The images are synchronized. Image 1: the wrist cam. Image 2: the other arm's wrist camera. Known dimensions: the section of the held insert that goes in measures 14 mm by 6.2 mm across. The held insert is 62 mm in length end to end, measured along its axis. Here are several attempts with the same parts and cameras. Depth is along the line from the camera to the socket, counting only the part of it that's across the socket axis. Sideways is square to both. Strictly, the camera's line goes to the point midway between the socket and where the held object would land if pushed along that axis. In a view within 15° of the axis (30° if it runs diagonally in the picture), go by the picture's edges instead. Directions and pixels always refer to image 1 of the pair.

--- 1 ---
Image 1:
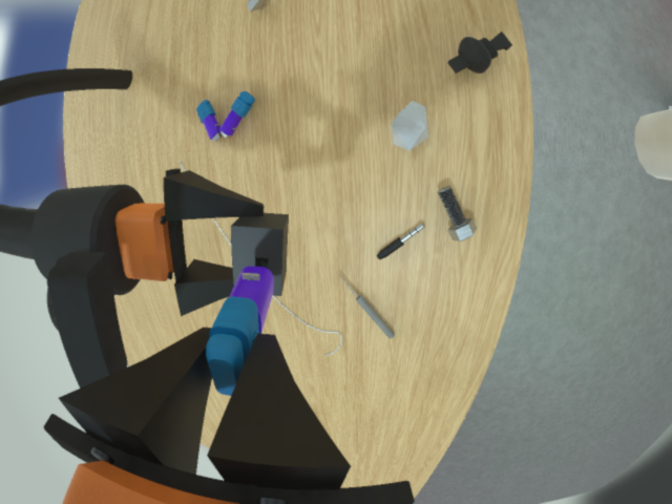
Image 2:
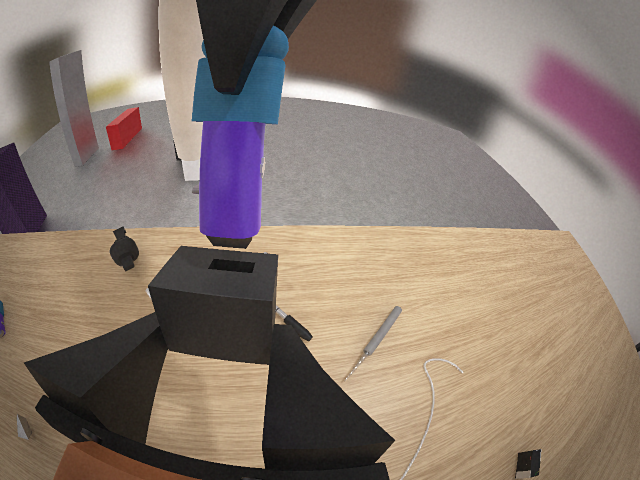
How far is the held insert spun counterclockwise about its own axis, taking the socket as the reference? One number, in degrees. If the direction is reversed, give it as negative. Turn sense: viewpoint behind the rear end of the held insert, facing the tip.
0
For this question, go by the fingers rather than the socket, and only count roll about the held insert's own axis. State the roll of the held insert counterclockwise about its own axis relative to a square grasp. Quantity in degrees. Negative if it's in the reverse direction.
0
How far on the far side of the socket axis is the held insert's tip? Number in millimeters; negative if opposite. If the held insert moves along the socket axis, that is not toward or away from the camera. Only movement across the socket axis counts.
0
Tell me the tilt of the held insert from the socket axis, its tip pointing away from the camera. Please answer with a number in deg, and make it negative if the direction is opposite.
0

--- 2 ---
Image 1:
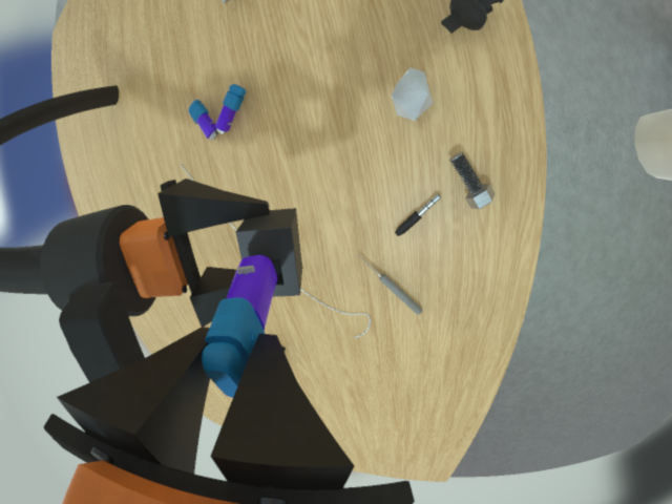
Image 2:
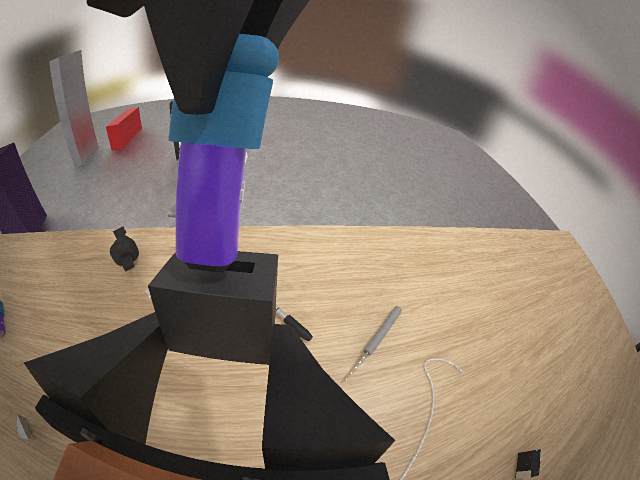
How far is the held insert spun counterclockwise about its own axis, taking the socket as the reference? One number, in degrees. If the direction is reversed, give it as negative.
+6
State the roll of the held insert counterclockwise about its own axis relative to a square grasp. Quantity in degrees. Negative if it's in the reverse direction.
+15
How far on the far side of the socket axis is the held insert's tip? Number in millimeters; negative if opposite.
-3
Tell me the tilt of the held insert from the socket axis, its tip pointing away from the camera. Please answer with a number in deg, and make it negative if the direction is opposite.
-5

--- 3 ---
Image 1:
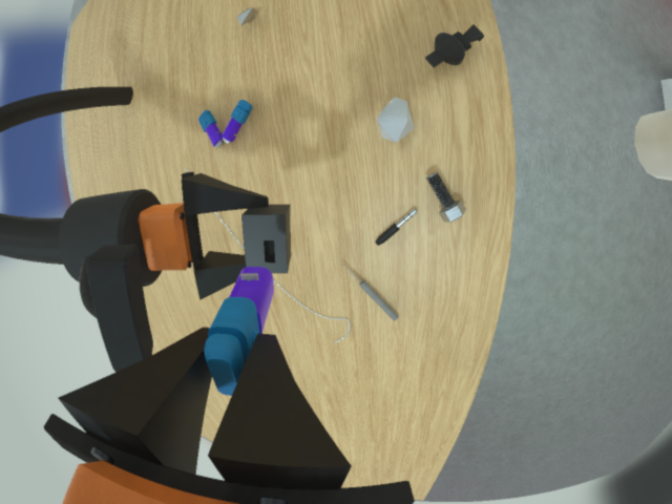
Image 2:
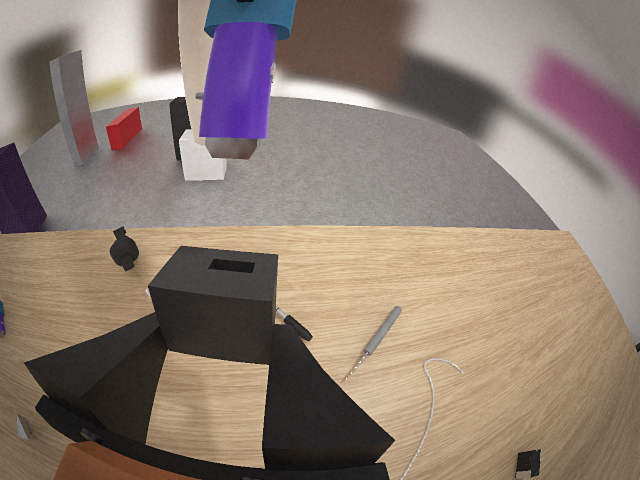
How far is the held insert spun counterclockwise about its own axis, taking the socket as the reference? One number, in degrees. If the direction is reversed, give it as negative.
0
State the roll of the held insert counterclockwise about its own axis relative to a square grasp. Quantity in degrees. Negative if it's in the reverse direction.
+4
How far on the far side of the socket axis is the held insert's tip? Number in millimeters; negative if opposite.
0
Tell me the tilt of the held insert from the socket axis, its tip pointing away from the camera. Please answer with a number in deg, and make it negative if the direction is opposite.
0

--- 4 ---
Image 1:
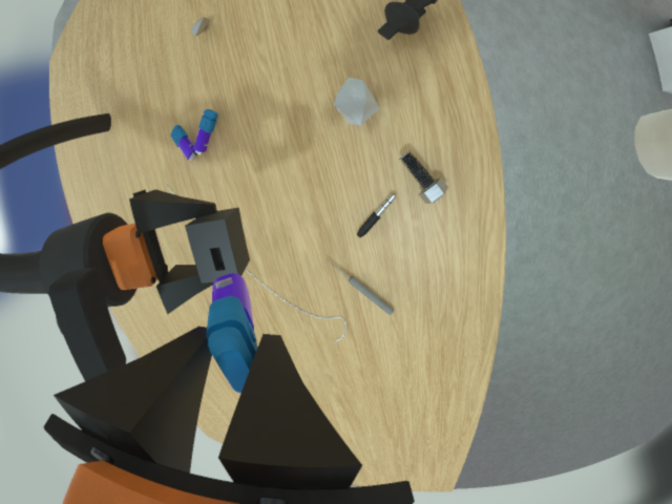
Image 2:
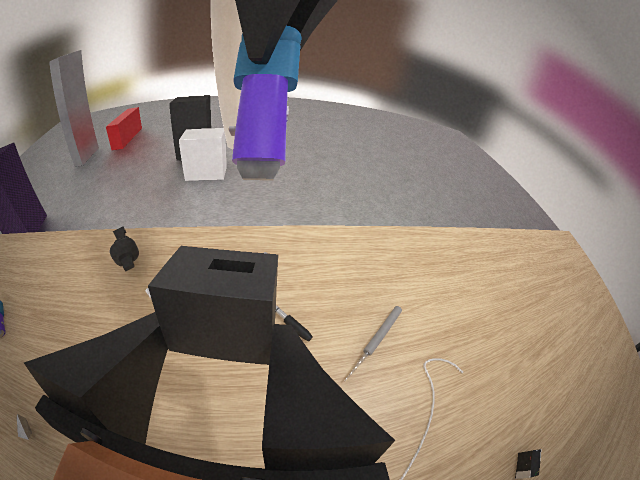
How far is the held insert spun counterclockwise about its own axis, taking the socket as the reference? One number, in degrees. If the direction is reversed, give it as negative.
+5
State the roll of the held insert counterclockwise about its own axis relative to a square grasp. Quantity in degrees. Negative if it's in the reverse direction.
+18
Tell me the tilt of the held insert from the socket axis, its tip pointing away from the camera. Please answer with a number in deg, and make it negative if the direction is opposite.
+16

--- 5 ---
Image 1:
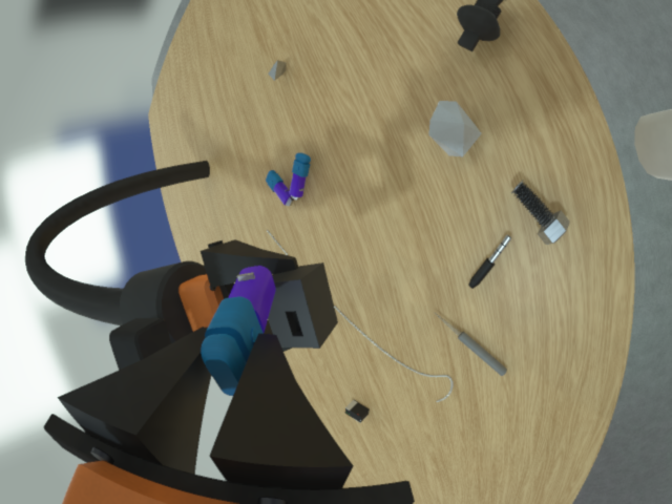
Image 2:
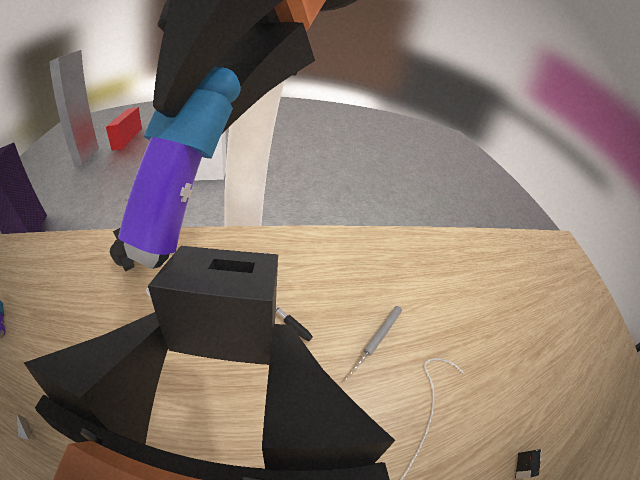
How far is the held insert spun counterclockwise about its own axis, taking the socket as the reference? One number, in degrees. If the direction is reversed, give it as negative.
-6
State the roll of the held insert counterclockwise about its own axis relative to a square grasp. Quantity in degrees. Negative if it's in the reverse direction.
+15
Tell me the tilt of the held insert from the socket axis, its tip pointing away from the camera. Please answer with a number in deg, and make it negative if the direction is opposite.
+13

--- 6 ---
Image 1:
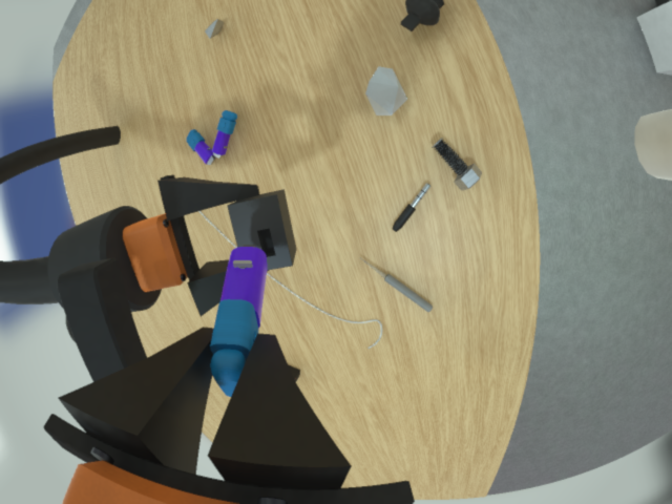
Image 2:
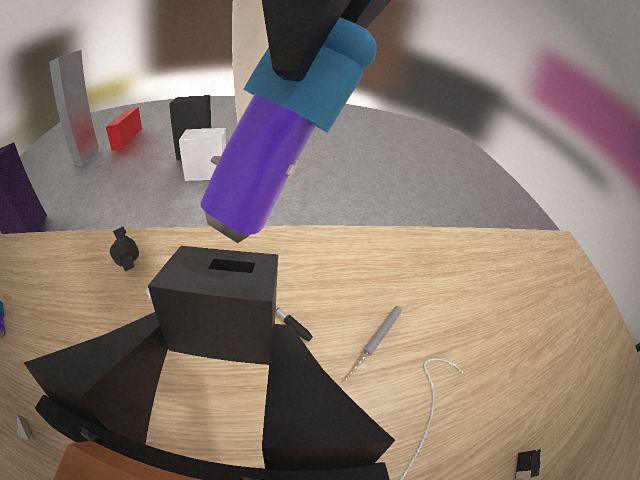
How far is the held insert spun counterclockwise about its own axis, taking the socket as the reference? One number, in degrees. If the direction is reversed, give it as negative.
-13
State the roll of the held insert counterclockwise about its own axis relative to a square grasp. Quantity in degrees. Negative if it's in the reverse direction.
+1
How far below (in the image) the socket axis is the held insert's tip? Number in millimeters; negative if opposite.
+1
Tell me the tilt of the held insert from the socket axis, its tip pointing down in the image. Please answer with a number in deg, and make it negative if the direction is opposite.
-22
